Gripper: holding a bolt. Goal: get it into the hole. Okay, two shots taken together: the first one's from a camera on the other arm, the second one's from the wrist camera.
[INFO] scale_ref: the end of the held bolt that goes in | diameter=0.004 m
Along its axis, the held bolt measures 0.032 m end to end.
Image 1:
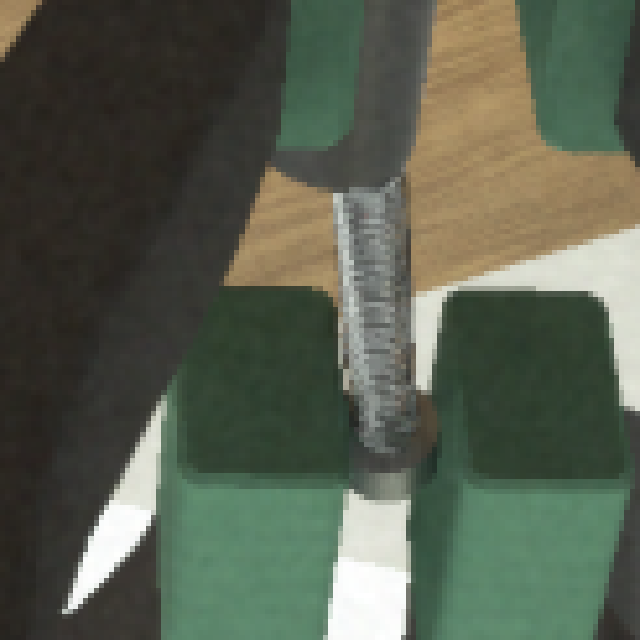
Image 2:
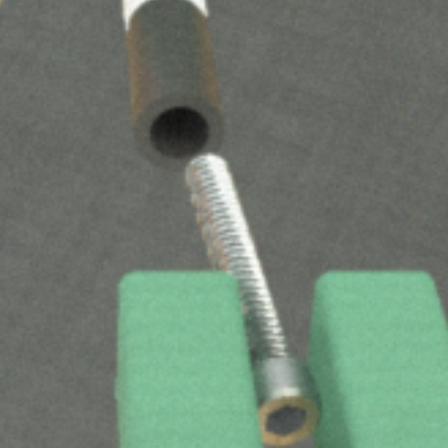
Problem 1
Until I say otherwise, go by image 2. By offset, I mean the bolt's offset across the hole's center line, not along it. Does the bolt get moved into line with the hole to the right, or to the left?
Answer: left
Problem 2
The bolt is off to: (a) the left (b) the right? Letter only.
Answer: b
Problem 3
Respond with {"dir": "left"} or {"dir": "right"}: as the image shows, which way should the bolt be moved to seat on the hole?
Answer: {"dir": "left"}
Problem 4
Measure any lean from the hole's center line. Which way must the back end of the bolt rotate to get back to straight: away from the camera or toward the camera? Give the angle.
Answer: Toward the camera, 7.3°
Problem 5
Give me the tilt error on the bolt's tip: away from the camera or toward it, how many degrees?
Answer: Toward the camera, 7.3°
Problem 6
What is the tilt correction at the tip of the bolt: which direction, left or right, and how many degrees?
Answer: Right, 6.2°
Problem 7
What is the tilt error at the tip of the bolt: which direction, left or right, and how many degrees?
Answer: Left, 6.2°
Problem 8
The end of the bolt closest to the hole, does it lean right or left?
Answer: It leans left.
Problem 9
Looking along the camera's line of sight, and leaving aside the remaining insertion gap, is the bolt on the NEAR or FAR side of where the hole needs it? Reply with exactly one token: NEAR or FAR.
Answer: FAR
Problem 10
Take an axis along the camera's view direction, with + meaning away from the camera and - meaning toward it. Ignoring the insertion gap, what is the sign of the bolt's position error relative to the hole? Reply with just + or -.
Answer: +
